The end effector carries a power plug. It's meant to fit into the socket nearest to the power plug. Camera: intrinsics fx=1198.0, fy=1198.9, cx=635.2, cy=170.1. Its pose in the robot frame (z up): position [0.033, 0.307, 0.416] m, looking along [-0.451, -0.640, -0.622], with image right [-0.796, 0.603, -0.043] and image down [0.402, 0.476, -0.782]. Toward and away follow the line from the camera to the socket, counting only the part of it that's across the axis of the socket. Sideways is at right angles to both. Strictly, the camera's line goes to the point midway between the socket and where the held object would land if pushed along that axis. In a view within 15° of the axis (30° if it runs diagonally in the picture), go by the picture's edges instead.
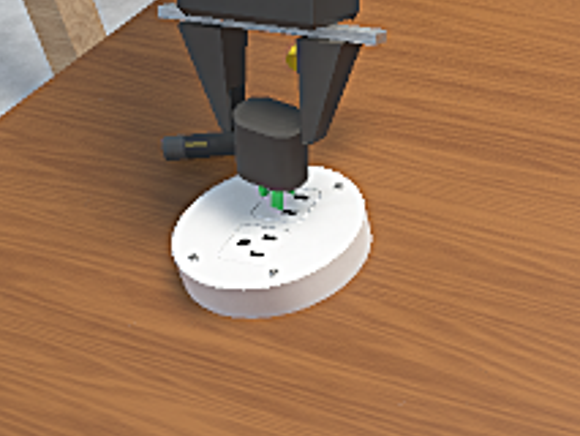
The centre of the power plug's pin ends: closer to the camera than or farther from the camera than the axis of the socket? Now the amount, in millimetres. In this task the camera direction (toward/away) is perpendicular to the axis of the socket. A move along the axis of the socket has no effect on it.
Can't tell exactly from this view: probably between 4.0 mm closer and 6.0 mm farther. A closer look or another angle would help.
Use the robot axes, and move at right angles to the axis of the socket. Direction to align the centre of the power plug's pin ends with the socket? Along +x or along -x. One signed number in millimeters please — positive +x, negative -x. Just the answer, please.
-5.1
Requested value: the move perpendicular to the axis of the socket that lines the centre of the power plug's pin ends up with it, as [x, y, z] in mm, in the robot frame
[-5.1, 0.5, 0.0]
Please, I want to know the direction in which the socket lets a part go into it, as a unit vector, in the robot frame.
[0.00, 0.00, -1.00]
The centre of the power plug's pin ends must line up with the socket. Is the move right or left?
Right
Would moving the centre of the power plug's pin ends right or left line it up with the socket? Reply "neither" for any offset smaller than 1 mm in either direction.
Right
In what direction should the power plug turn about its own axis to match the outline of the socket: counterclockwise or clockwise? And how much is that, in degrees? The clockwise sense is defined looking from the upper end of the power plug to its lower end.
Can't tell exactly from this view: probably between 5.0° clockwise and 28.0° counterclockwise. I'd look again from closer, or from another side.
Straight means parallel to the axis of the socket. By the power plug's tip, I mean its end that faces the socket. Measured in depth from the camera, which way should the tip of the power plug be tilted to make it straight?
Toward the camera
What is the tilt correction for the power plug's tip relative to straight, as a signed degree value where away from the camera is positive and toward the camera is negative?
-8.5°
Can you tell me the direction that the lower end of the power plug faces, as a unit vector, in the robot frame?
[0.12, -0.18, -0.98]
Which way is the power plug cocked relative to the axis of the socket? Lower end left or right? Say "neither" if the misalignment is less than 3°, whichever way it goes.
Left
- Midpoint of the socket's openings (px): x=286, y=203
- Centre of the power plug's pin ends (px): x=274, y=197
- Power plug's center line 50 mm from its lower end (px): x=271, y=125
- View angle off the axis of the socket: 52.8°
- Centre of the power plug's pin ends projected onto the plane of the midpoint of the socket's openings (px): x=277, y=206
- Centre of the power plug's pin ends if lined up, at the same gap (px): x=284, y=194
